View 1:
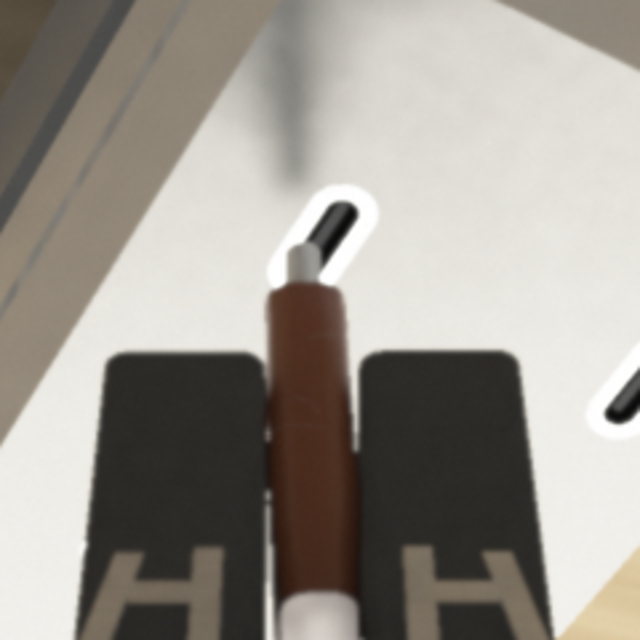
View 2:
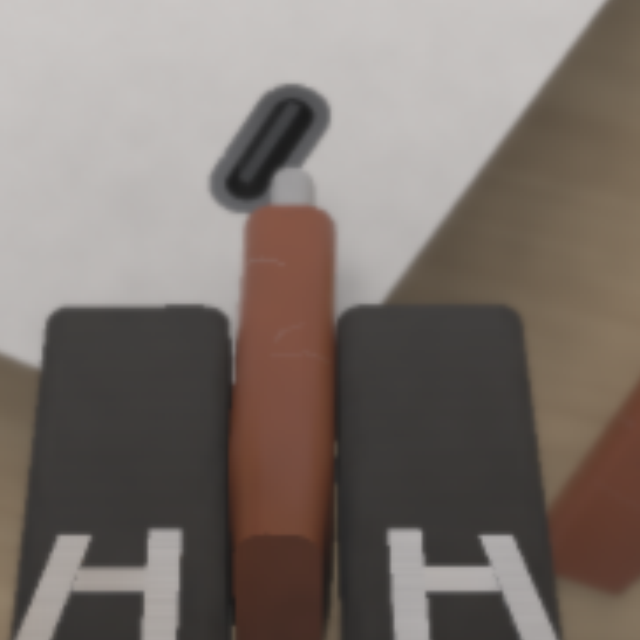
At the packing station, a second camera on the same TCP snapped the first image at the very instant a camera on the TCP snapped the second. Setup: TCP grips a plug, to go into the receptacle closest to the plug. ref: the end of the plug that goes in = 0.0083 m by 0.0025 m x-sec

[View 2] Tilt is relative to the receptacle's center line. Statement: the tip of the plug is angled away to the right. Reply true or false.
true
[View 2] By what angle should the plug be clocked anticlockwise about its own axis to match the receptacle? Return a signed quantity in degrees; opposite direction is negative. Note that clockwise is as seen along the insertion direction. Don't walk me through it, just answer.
-29.3
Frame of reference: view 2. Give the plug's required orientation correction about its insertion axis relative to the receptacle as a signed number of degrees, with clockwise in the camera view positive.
29.3°
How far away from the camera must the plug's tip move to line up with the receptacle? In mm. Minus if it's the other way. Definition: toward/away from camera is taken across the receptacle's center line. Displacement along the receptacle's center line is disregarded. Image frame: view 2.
-0.9
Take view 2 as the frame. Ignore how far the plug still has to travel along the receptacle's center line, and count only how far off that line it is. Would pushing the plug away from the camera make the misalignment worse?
Yes
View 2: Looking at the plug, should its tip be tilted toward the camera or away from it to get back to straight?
toward
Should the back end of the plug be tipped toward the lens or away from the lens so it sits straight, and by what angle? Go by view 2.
Away from the lens, 1.7°
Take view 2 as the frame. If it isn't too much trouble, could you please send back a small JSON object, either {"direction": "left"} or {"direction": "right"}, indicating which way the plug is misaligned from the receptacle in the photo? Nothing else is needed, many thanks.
{"direction": "right"}
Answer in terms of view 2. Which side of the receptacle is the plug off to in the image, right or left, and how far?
Right, 1.4 mm
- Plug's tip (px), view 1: (302, 286)
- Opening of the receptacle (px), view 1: (322, 242)
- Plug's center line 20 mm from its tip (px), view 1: (311, 488)
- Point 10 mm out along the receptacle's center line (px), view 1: (323, 329)
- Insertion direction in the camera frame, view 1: [0.02, -0.58, 0.82]
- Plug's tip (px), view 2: (293, 222)
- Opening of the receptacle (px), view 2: (269, 150)
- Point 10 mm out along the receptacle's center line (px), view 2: (269, 247)
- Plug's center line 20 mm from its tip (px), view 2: (285, 434)
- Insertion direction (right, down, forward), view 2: [0.02, -0.58, 0.82]
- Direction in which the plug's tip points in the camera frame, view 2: [0.05, -0.55, 0.83]
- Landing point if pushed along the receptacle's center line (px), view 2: (292, 161)
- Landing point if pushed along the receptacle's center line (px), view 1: (302, 233)
